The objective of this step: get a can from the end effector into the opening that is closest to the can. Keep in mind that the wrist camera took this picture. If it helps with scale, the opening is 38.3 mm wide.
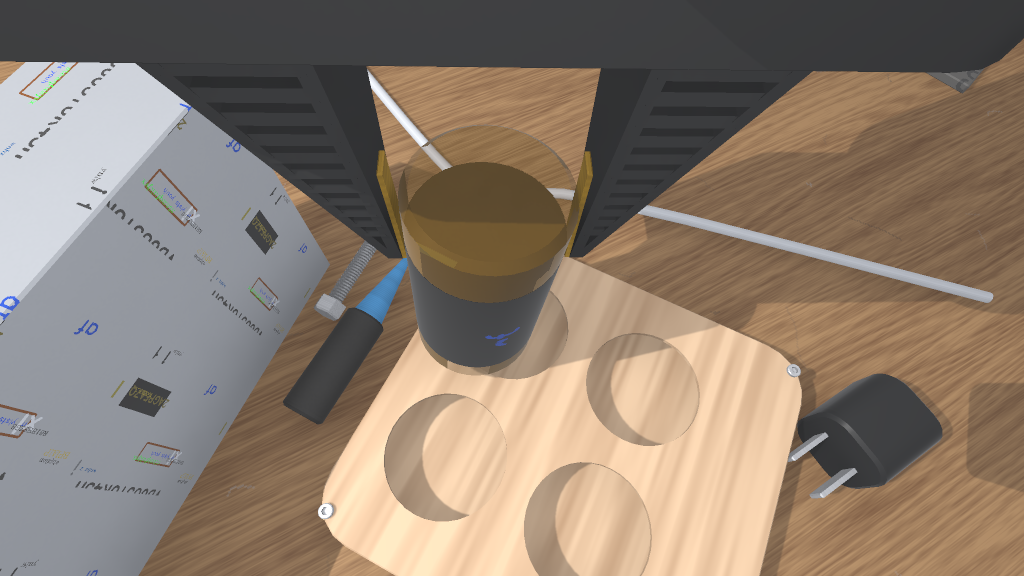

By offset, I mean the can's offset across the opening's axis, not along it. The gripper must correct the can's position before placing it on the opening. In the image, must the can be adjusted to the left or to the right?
To the right
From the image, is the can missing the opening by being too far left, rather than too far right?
Yes
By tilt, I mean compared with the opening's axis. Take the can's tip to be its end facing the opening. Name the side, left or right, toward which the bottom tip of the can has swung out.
left
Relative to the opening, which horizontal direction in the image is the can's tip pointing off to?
Left
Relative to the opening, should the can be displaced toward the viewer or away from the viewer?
Away from the viewer
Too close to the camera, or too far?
Too close.
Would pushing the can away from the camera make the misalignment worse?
No
